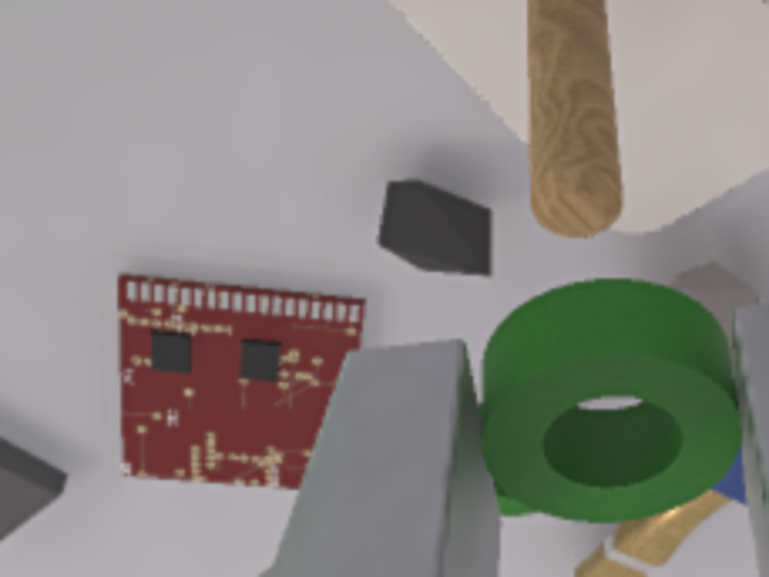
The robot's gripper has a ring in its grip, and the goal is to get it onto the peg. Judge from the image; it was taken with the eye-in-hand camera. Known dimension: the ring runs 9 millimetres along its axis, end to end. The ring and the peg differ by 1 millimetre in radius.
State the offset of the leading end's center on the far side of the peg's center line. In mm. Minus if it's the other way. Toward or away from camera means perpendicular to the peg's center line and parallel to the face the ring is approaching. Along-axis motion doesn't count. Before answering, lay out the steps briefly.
Leading end at (607, 365), peg at (577, 214)
Gap along the axis ≈ 28.8 mm
Pushed straight on, it lands at (593, 168)
Its miss has a component of 45.5 px closer to the camera
Scale that way ≈ 7.69 px/mm
Offset = 45.5 / 7.69 = 5.9 mm
Final answer: -5.9
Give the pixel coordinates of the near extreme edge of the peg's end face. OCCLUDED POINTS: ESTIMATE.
(576, 192)
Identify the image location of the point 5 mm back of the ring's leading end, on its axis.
(610, 408)
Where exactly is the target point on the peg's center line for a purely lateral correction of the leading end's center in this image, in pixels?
(588, 413)
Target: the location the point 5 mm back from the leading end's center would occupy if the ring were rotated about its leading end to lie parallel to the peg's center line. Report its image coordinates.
(610, 406)
